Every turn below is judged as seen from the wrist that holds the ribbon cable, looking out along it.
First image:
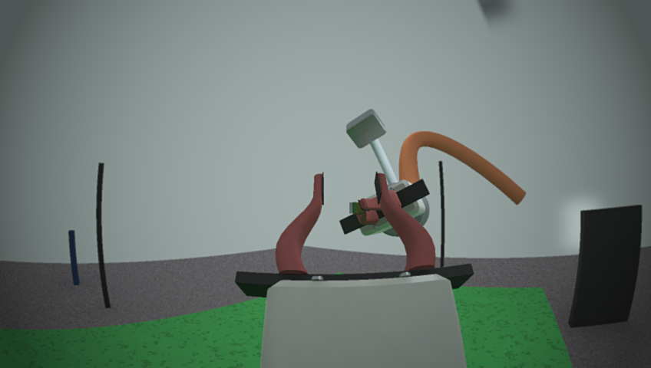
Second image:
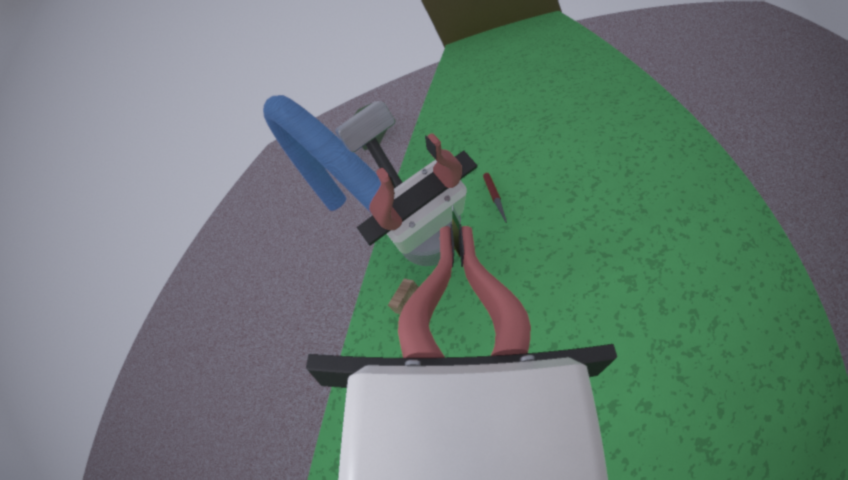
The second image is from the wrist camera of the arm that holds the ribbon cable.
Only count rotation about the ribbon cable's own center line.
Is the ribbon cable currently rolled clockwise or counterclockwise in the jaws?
Counterclockwise
